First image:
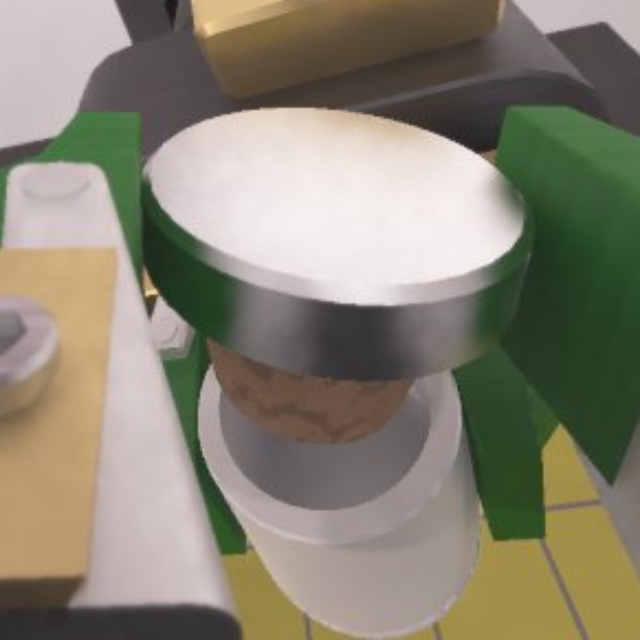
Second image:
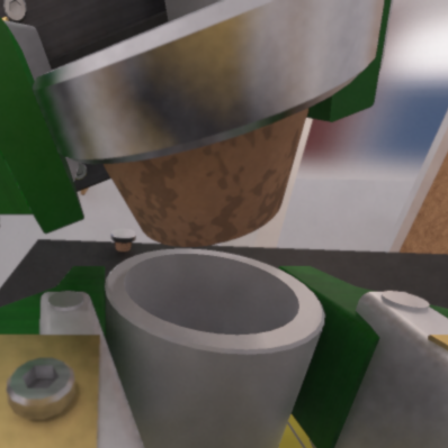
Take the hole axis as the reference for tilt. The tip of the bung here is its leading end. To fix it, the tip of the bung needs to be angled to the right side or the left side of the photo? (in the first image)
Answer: It needs to be angled to the right side.

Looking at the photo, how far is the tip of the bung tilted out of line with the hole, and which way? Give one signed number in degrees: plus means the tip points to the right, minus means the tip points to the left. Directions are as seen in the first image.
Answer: -20°

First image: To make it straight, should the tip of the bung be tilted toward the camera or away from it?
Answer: The tip should be tilted 6° away from the camera.

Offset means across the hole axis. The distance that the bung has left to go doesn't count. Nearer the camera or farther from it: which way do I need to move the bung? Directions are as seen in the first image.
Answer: Farther from it.

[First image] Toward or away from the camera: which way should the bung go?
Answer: Away from the camera

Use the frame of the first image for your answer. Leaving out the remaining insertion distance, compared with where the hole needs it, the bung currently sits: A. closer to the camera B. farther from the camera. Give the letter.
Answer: A
